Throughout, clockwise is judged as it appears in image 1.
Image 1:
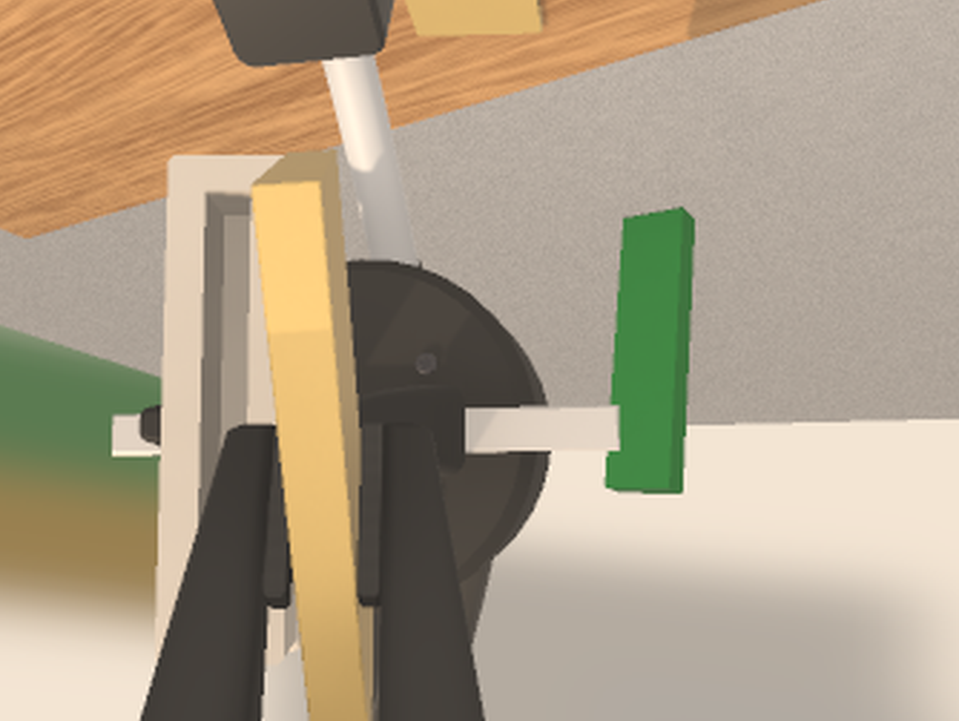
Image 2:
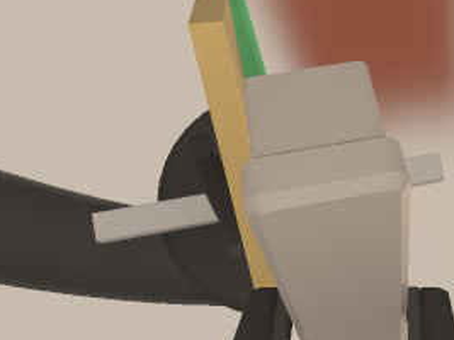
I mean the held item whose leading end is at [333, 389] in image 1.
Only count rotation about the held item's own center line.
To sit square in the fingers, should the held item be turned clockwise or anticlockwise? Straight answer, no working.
Clockwise

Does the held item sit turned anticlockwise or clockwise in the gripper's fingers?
Anticlockwise
